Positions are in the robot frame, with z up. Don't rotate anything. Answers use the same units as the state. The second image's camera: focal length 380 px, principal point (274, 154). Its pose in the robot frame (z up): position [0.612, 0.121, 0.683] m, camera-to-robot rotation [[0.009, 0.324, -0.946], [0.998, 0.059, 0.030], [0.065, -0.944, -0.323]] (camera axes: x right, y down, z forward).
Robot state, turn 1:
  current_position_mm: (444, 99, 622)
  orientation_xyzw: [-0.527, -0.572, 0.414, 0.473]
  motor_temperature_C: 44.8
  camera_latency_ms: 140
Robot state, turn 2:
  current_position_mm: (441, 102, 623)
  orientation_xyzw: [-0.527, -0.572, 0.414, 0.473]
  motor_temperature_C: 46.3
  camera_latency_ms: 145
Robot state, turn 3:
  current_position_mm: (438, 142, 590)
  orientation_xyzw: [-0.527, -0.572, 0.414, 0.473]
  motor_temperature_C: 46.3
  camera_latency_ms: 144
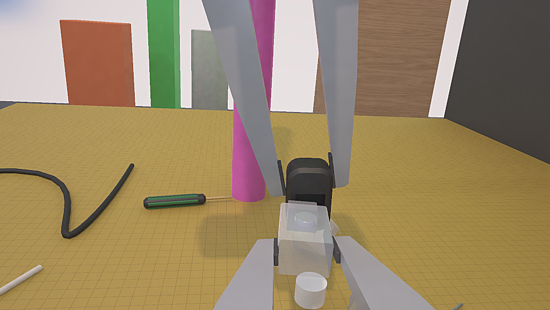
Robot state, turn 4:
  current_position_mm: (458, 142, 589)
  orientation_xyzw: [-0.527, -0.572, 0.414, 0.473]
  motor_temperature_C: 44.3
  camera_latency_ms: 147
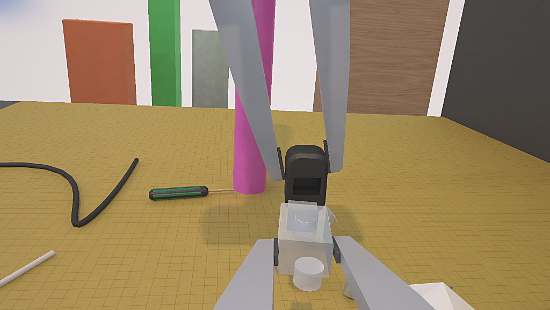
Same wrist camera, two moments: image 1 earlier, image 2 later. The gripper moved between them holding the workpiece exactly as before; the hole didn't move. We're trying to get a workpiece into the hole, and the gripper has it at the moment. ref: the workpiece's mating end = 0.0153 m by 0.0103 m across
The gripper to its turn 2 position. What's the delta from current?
(-17, -40, 34)

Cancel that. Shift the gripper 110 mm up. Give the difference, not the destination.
(0, 0, 110)
